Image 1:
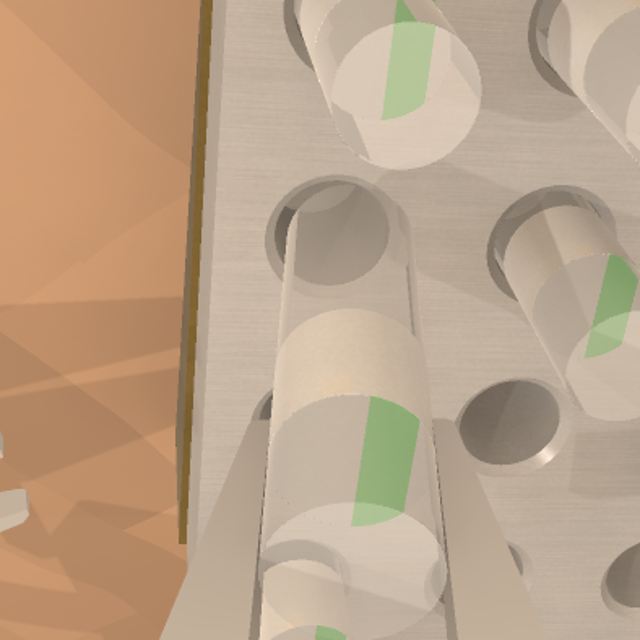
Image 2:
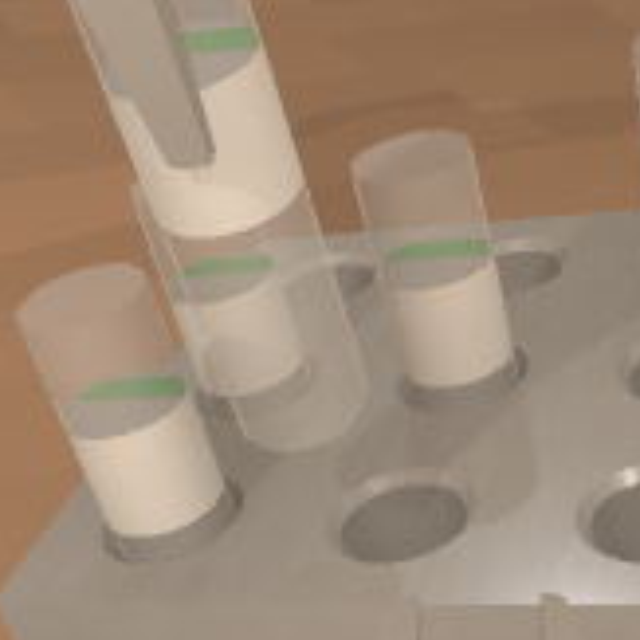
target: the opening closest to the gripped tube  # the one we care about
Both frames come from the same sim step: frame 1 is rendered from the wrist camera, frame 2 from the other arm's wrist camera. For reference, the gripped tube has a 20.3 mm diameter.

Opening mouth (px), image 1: [333, 239]
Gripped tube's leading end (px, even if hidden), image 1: [350, 239]
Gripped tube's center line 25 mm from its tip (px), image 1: [350, 320]
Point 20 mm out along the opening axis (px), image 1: [349, 291]
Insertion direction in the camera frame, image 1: [-0.13, -0.53, 0.84]
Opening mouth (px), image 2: [400, 513]
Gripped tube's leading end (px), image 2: [306, 411]
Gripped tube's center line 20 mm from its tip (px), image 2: [268, 305]
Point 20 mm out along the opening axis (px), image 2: [371, 409]
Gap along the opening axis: 20.9 mm
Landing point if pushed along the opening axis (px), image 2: [341, 518]
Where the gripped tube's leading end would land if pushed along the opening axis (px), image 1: [333, 187]
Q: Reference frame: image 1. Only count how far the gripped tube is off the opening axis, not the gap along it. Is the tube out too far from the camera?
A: No
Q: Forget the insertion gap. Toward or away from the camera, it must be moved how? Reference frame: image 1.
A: Away from the camera
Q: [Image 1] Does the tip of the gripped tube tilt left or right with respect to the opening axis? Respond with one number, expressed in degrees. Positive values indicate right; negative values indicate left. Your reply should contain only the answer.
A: 8
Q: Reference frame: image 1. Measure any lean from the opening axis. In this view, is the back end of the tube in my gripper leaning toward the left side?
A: Yes
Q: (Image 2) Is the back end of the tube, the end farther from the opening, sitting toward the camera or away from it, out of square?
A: Toward the camera
